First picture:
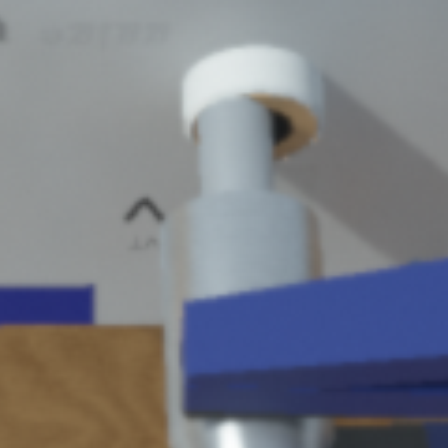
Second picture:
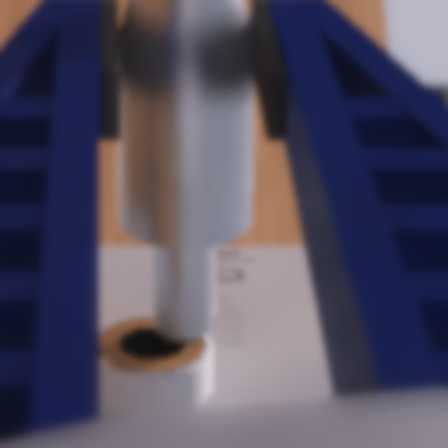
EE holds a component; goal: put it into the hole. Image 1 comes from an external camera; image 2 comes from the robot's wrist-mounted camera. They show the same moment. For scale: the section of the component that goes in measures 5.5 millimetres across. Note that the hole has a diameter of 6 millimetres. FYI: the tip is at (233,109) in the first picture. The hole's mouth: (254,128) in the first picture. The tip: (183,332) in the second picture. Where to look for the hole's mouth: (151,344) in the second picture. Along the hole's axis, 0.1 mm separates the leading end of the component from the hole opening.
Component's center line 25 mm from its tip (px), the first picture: (249,397)
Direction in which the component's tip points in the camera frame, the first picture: [-0.02, -0.86, 0.52]
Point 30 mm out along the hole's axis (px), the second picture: (153,23)
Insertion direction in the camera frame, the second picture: [0.00, 0.98, 0.20]
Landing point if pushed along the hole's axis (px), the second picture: (183,333)
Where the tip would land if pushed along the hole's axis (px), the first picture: (233,107)
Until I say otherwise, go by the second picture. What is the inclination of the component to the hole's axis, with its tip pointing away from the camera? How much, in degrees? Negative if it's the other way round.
0
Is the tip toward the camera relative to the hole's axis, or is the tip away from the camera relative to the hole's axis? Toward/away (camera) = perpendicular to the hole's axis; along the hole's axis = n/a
Away
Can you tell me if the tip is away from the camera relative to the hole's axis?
Yes
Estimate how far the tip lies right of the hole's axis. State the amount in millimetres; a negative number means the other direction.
2.8
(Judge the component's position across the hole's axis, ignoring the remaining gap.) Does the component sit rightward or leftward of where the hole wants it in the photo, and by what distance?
Rightward, 2.8 mm
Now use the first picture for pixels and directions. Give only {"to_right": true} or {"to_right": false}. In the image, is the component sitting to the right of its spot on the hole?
{"to_right": false}
